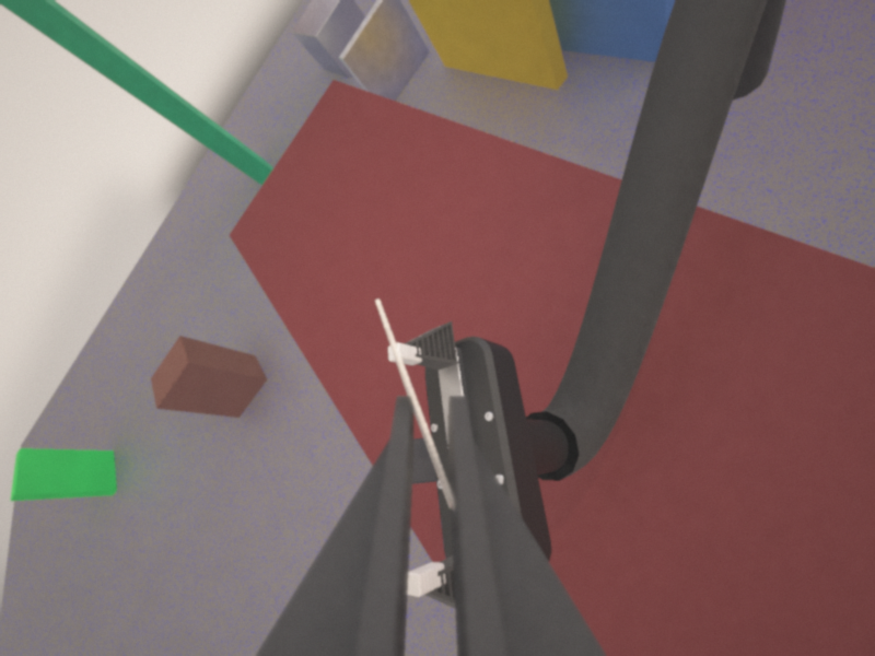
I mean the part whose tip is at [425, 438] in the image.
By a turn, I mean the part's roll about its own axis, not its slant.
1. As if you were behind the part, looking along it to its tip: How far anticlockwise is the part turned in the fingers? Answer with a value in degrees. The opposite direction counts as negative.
21
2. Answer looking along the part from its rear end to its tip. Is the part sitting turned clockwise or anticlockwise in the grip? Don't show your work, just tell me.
Anticlockwise
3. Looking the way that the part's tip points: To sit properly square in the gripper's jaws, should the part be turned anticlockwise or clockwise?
Clockwise
